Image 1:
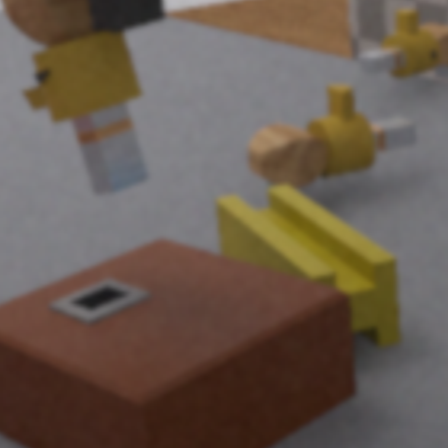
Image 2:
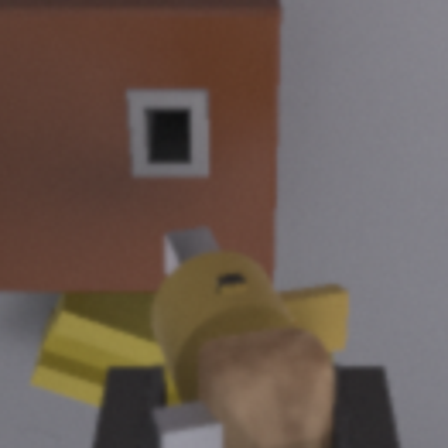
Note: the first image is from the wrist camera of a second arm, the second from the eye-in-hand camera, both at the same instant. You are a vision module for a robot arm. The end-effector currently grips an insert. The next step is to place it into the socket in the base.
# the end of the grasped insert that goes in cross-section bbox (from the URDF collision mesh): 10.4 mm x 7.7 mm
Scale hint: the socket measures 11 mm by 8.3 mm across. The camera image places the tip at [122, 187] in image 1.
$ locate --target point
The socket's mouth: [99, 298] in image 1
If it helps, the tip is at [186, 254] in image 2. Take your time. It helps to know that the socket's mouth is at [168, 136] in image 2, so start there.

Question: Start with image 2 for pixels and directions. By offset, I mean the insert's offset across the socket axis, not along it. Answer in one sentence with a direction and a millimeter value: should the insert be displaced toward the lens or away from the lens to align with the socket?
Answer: It should be displaced 12.4 mm toward the lens.
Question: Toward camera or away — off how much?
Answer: 12.4 mm away from the camera.
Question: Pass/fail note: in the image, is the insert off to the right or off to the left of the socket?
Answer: Off to the right
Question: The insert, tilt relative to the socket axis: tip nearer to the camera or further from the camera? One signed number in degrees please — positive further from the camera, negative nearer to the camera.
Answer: 3
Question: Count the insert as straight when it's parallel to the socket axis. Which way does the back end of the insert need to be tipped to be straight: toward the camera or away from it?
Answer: The back end needs to be tipped away from the camera.
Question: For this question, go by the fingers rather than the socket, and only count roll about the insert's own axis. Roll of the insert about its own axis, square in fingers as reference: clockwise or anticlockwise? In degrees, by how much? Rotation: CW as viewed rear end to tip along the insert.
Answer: 0 degrees
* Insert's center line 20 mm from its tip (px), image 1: [96, 103]
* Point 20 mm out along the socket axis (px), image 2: [163, 186]
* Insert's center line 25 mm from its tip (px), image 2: [223, 331]
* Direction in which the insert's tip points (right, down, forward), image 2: [-0.28, -0.51, 0.82]
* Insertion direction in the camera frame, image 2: [-0.02, -0.55, 0.83]
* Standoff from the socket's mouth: 21.4 mm
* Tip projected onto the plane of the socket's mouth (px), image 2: [190, 196]
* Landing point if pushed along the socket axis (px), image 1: [132, 275]
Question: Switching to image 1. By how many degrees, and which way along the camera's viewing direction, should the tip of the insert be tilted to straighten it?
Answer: 11° away from the camera
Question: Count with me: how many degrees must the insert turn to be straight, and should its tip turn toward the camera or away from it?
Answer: 11 degrees, away from the camera.
